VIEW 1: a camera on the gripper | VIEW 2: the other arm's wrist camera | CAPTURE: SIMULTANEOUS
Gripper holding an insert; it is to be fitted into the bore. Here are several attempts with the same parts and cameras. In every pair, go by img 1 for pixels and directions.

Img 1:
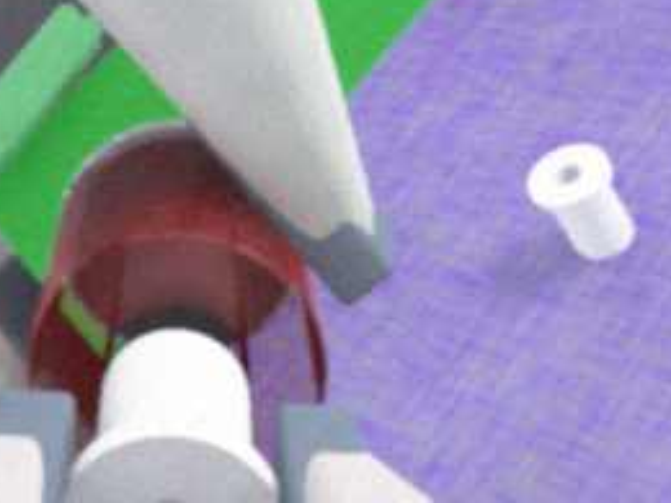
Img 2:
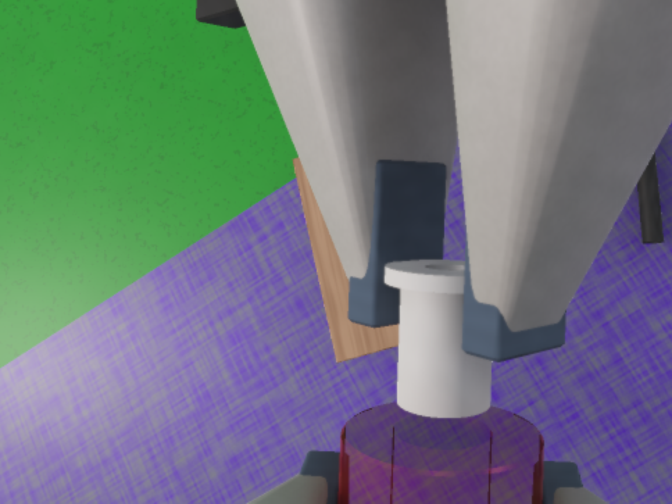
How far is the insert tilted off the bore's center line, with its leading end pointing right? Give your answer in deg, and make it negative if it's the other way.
0.0

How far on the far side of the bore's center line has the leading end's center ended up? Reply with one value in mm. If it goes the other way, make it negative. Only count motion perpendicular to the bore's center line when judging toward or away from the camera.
0.0

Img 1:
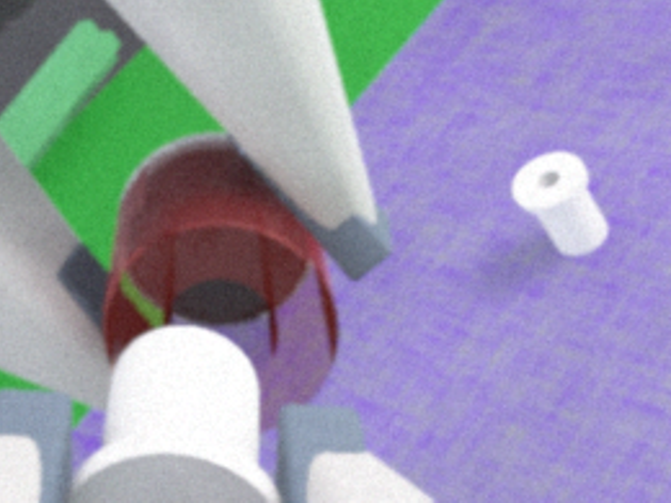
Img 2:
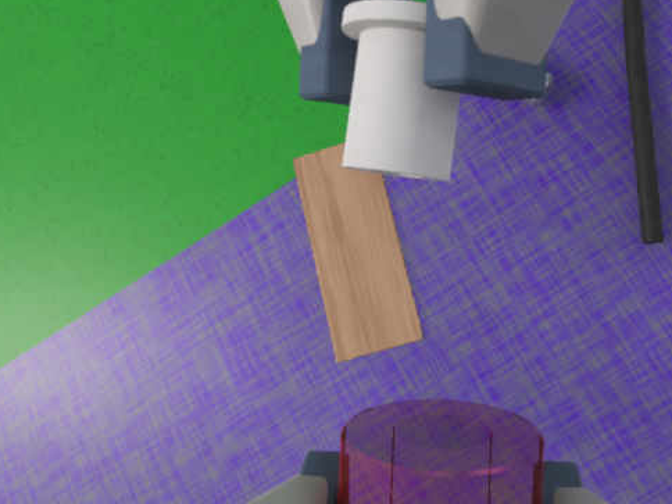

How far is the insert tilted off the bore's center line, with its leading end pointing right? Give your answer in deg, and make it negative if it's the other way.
2.3

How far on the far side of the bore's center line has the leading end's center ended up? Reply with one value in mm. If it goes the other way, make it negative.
-13.1
